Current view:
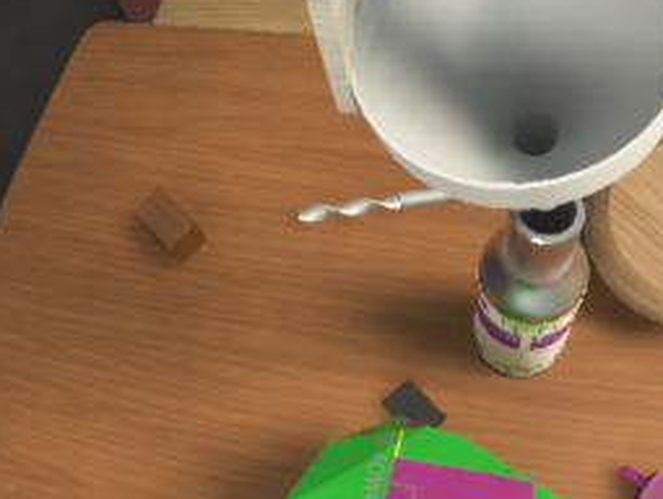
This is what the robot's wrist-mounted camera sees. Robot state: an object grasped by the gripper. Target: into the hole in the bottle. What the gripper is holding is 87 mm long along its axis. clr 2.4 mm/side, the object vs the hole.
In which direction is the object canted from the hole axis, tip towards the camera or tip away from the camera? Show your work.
Tip at [544, 193]
50 mm back along its center line: [531, 116]
If it were straight, that would be at [566, 82]
The difference has a component of 36.3 px towards the camera
At about 3.57 px/mm, that's 36.3 / 3.57 = 10.2 mm
Its tail end leans asin(10.2 / 50) = 12° that way, so its tip points away from the camera
Answer: Away
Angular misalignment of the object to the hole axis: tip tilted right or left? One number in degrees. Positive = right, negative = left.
+7
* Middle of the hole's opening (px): [547, 208]
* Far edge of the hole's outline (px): [552, 183]
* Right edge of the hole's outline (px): [576, 214]
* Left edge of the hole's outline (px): [517, 202]
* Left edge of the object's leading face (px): [526, 190]
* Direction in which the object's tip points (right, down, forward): [0.13, 0.31, 0.94]
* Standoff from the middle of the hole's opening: 8.5 mm
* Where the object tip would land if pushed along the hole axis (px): [541, 207]
